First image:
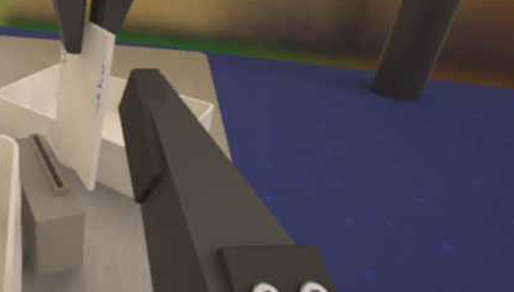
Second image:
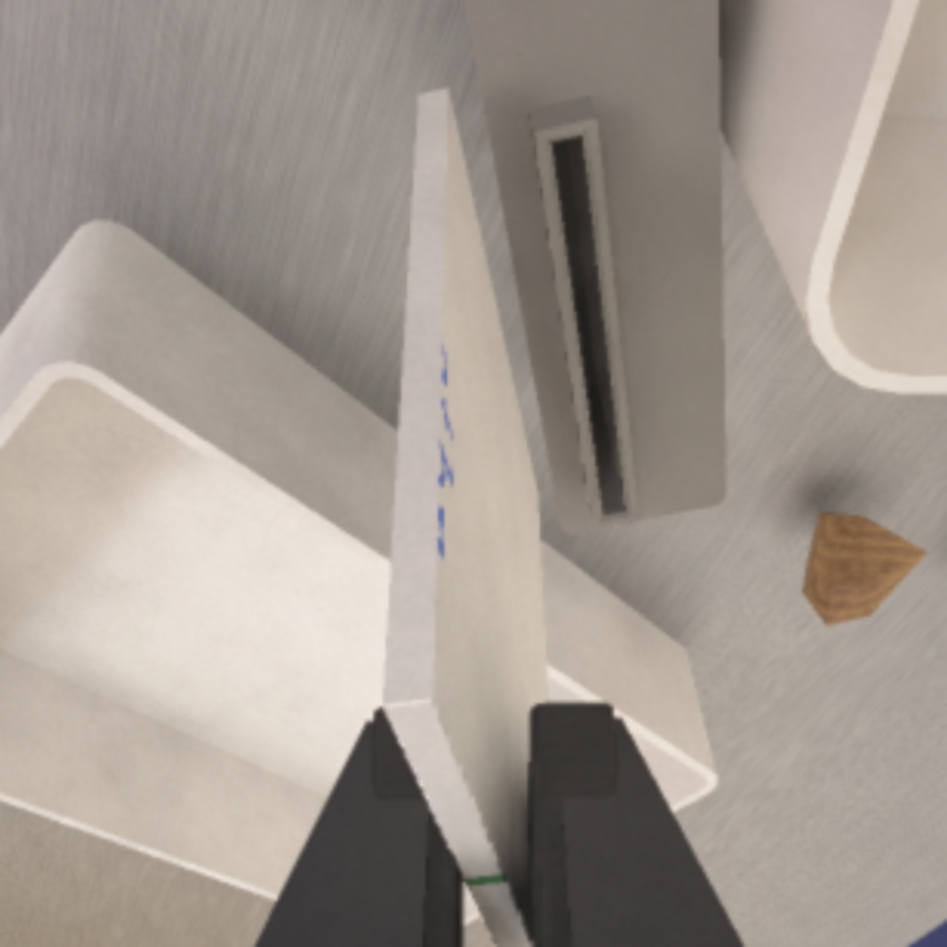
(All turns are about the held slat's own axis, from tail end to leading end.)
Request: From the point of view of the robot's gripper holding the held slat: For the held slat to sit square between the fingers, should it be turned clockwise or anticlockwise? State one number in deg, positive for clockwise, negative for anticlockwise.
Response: +11.0
